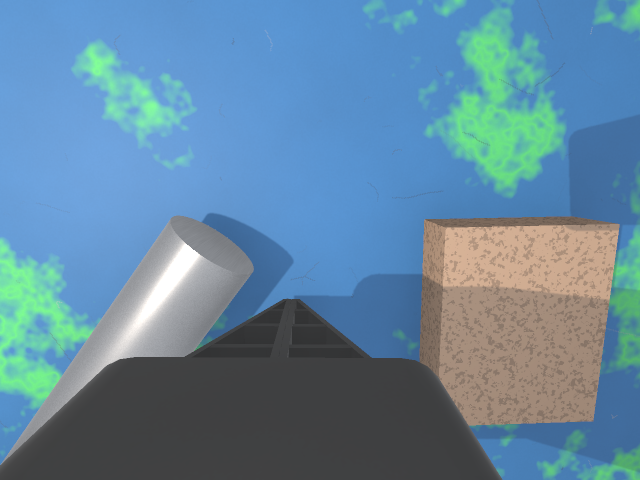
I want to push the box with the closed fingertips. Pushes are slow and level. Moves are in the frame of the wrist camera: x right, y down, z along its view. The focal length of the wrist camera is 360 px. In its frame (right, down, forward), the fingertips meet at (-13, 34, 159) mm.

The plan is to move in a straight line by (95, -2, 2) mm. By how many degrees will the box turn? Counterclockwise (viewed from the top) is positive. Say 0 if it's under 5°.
0

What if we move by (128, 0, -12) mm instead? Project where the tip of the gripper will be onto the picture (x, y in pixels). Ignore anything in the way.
(602, 323)

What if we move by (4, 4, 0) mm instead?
(301, 326)
